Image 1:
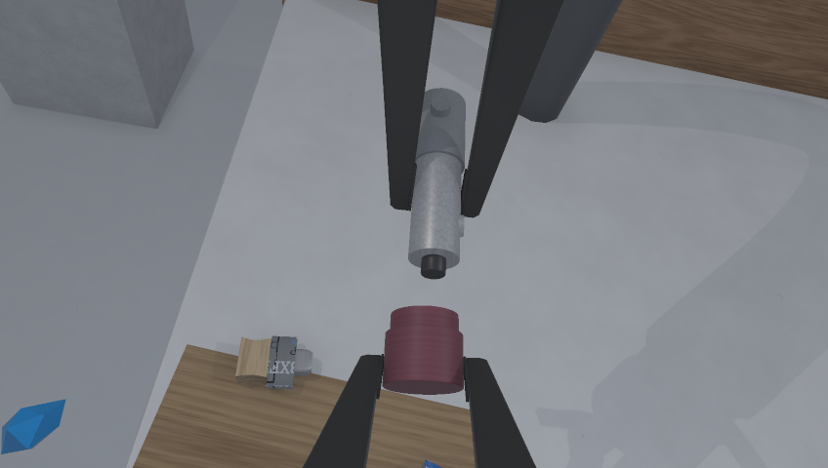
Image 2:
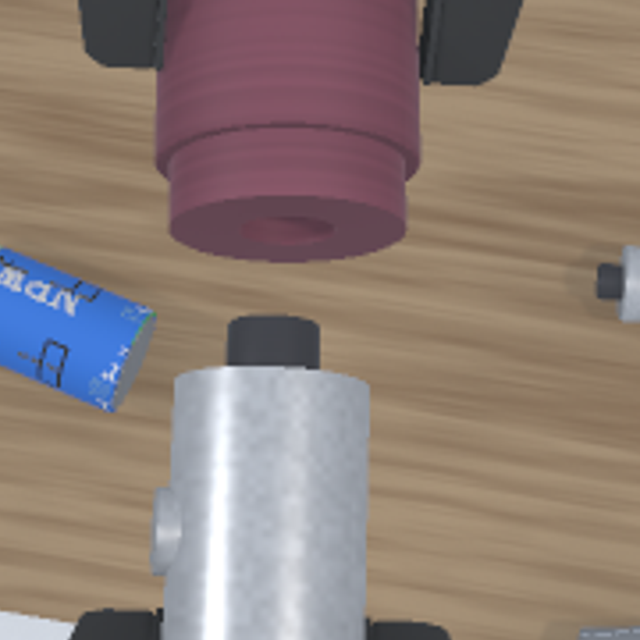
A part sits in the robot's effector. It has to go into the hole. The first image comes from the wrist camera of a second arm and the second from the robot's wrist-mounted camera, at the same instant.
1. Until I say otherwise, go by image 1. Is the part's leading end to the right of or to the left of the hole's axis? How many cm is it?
0.3 cm right

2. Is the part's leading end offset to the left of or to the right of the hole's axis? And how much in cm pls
0.3 cm right

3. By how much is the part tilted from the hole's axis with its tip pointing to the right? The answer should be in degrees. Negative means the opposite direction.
-1

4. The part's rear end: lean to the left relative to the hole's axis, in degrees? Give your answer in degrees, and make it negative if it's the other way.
-1
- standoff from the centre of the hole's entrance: 1.2 cm
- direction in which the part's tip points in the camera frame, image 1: [-0.06, 0.88, -0.47]
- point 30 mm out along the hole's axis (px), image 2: [286, 541]
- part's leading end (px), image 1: [433, 274]

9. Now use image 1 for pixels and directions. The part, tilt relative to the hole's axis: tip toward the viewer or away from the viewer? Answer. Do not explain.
toward
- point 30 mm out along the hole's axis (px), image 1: [426, 237]
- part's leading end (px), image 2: [274, 323]

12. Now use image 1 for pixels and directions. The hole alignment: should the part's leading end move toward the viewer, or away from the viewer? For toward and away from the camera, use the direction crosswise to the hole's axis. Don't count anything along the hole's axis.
away

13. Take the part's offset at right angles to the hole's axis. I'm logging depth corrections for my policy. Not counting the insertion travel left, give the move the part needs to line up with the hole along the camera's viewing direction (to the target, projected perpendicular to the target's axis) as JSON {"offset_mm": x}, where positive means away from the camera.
{"offset_mm": 9}
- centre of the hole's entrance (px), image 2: [287, 230]
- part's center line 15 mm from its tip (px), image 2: [268, 490]
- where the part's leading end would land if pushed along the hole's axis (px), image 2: [274, 201]
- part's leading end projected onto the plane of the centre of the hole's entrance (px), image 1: [432, 307]
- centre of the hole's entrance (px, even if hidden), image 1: [424, 316]
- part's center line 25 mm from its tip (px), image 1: [436, 210]
